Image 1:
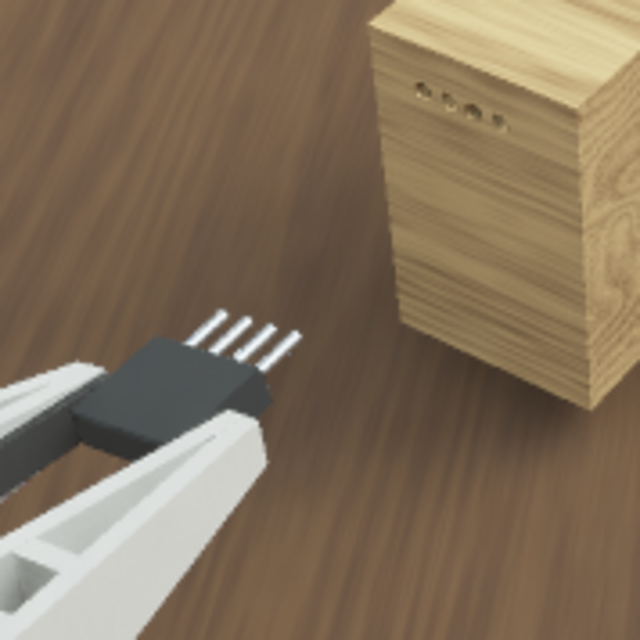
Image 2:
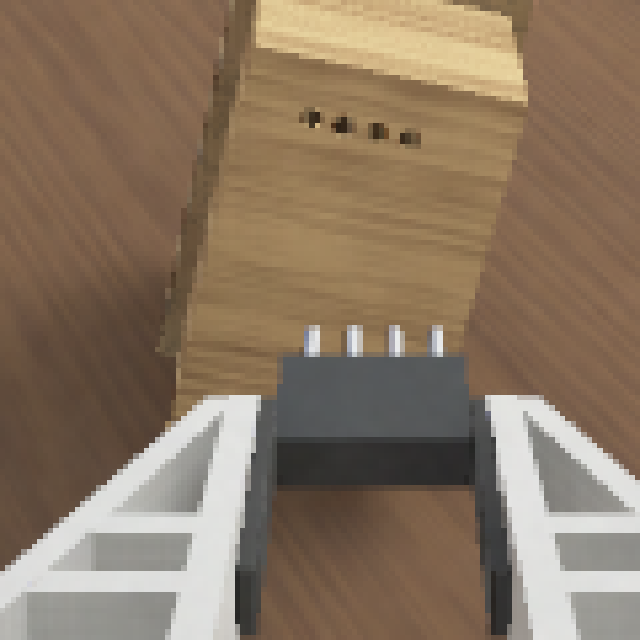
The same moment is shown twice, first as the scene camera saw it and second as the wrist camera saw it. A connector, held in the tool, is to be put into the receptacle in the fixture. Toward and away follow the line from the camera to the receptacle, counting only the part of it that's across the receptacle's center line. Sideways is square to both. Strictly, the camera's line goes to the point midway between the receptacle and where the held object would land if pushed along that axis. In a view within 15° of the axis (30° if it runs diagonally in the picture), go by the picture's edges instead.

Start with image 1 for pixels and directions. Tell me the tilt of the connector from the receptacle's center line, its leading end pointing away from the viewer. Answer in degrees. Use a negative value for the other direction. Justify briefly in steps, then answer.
If it were straight, the connector would be seen about 60° from end-on
It's seen about 61° from end-on
Its tail end leans 61 - 60 = 1° away from the viewer, so its leading end points toward the viewer
So: -1
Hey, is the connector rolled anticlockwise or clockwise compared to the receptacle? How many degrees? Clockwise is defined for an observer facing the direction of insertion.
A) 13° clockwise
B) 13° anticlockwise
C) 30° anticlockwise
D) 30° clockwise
B
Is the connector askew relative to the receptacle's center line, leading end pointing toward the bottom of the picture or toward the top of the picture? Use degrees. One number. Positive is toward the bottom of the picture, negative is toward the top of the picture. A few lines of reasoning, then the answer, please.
Leading end at [259, 325]
10 mm back along its center line: [195, 385]
If it were straight, that would be at [195, 384]
The difference has a component of 0.1 px toward the bottom of the picture
At about 9.98 px/mm, that's 0.1 / 9.98 = 0.0 mm
Its tail end leans asin(0.0 / 10) = 0° that way
So: 0
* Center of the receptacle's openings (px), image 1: [460, 106]
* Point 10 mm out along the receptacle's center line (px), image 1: [406, 155]
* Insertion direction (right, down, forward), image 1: [0.58, -0.53, 0.63]
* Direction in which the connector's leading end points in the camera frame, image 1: [0.58, -0.53, 0.61]
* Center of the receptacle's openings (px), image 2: [360, 129]
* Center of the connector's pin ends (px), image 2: [373, 333]
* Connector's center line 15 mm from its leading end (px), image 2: [373, 429]
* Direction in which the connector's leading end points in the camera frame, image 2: [0.00, -0.39, 0.92]
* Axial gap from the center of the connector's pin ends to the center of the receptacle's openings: 37.1 mm
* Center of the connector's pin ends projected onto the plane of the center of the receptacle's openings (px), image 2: [368, 156]
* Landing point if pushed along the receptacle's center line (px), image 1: [472, 130]
